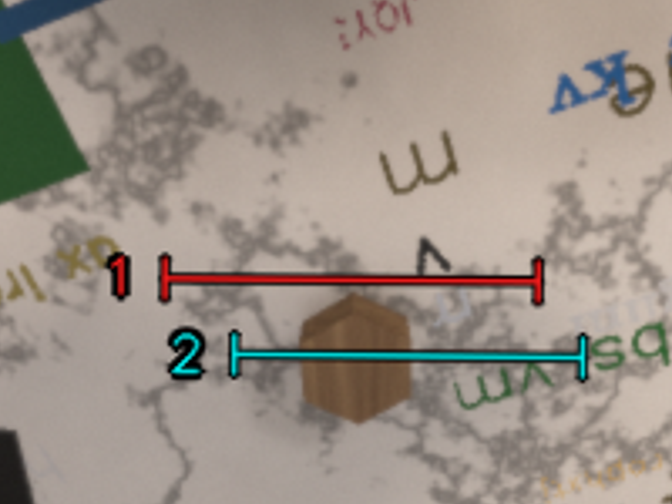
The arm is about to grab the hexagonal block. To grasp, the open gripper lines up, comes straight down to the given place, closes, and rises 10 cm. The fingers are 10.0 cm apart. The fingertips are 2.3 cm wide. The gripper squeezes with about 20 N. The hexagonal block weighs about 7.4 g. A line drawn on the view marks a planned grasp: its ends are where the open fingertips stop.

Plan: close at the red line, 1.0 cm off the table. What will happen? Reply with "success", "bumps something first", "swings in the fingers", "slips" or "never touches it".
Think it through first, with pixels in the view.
Open fingertips: (165, 278) and (538, 281)
Way in: clear.
The fingers overlap it by 0.5 cm from their tips.
They meet a corner or a slope.
That's too steep for friction to hold.
Answer: slips
